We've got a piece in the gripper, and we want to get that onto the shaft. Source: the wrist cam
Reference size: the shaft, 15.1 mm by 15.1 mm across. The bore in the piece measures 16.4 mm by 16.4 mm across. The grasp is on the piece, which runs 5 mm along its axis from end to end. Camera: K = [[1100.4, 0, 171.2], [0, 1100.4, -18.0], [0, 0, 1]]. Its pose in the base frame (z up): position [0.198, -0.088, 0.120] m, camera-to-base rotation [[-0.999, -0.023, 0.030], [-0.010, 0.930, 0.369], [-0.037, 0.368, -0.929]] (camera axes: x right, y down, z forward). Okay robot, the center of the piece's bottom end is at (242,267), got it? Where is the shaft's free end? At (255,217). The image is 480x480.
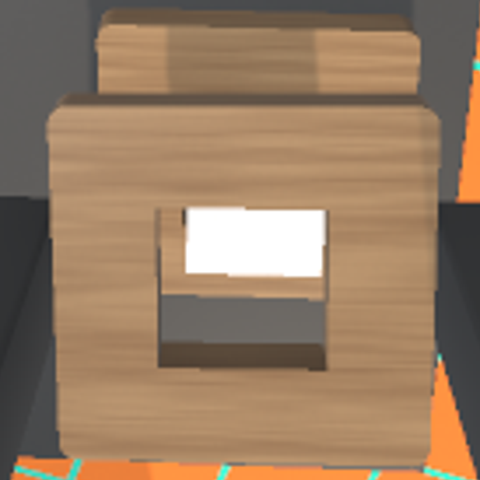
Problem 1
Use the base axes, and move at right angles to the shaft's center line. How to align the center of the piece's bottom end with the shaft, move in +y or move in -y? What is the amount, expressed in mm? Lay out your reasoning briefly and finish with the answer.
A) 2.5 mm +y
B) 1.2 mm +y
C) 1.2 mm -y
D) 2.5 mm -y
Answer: Move right ≈ 1.7 mm, along [-1.00, -0.08, 0.00]
Move away from the camera ≈ 1.3 mm, along [-0.08, 1.00, 0.00]
y: 1.7 × -0.08 + 1.3 × 1.0 = 1.2 mm
Final answer: B
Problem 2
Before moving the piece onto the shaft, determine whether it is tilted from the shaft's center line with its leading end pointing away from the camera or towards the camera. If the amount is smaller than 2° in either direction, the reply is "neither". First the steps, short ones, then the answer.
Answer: Leading end at (242,267)
10 mm back along its center line: (242,314)
If it were straight, that would be at (244,333)
The difference has a component of 17.7 px towards the camera
At about 8.92 px/mm, that's 17.7 / 8.92 = 2.0 mm
Its tail end leans asin(2.0 / 10) = 12° that way, so its leading end points away from the camera
Final answer: Away
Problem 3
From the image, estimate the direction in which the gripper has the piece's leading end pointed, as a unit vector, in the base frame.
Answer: [-0.02, 0.20, -0.98]
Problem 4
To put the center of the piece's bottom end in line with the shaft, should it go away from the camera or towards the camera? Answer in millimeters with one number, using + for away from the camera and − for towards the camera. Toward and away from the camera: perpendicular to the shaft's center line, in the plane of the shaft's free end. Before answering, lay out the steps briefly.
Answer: Leading end at (242,267), shaft at (255,217)
Gap along the axis ≈ 10.6 mm
Pushed straight on, it lands at (239,208)
Its miss has a component of 10.2 px towards the camera
Scale that way ≈ 7.8 px/mm
Offset = 10.2 / 7.8 = 1.3 mm
Final answer: 1.3
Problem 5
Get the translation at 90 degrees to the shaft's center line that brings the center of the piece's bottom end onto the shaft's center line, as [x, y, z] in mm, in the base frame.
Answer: [-1.8, 1.2, 0.0]
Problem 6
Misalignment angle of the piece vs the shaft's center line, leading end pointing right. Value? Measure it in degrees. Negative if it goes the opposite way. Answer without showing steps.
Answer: 0
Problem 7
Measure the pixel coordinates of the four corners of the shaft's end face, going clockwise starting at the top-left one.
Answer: (188,155), (329,159), (320,277), (186,272)
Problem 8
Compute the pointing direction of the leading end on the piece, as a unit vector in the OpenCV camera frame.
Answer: [0.06, -0.18, 0.98]
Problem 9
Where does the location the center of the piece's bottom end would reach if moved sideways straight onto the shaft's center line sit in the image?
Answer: (259,277)
